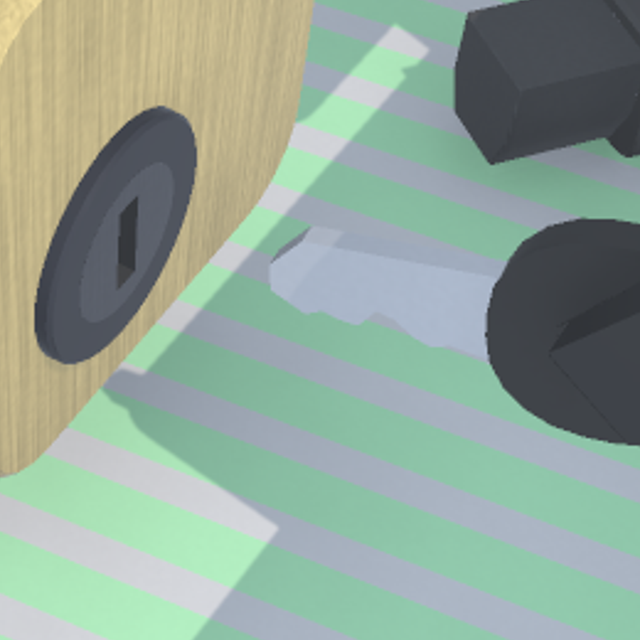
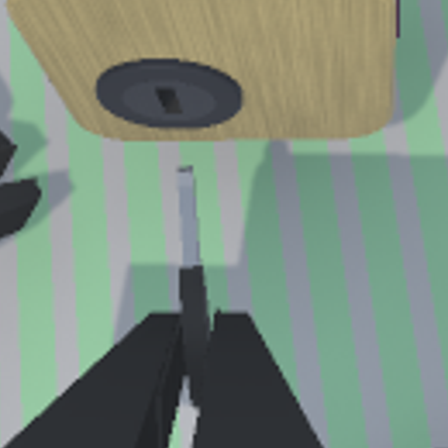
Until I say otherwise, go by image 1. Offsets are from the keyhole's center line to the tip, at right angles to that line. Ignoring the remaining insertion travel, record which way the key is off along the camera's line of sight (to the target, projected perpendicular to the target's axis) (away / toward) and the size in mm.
Away, 1.3 mm
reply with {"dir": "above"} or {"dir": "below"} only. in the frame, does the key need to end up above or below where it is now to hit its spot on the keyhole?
{"dir": "below"}
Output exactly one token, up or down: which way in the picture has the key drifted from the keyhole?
up
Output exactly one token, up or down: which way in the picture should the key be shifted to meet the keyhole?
down
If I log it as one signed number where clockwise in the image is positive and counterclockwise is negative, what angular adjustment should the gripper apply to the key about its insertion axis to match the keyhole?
-4.6°
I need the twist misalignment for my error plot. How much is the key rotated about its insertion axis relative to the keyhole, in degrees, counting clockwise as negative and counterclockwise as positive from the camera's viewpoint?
-4.6°
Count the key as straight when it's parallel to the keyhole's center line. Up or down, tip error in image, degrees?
Down 13.7°
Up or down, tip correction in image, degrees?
Up 13.7°
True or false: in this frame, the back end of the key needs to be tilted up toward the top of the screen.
False
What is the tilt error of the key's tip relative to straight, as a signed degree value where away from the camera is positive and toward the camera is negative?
+3.2°
